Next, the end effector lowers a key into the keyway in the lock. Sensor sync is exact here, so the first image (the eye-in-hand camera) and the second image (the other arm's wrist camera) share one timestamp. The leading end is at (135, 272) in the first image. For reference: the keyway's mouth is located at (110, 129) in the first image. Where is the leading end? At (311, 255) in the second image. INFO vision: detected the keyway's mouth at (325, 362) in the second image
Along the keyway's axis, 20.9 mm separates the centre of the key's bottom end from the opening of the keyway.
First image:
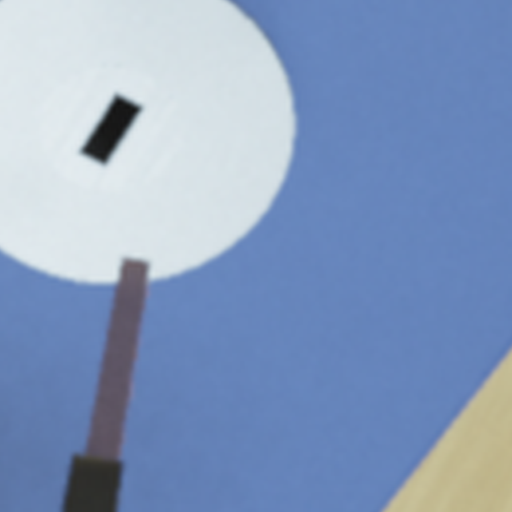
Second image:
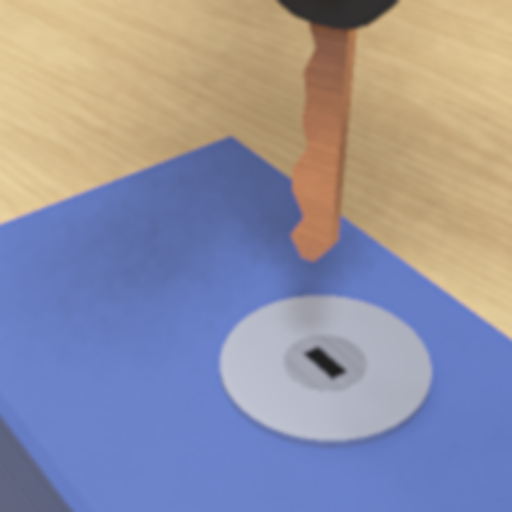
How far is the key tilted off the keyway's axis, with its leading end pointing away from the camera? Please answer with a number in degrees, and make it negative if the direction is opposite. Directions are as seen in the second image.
-5
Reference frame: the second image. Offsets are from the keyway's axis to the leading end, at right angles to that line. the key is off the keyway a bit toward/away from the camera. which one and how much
toward, 1.3 mm
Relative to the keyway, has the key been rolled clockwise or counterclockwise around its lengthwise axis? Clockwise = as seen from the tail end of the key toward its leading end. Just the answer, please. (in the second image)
counterclockwise
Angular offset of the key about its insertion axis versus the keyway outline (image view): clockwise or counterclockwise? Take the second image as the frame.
counterclockwise
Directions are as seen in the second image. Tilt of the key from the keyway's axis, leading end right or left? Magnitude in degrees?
1 deg left
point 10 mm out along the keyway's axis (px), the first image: (109, 184)
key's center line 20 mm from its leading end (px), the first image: (110, 412)
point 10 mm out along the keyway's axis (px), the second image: (328, 311)
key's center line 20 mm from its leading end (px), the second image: (321, 122)
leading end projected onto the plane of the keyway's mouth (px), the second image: (306, 367)
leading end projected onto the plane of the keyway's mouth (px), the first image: (135, 150)
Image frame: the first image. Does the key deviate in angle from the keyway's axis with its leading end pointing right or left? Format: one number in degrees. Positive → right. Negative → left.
+5
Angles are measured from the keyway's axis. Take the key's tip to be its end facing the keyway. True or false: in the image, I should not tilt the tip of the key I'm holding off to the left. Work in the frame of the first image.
False
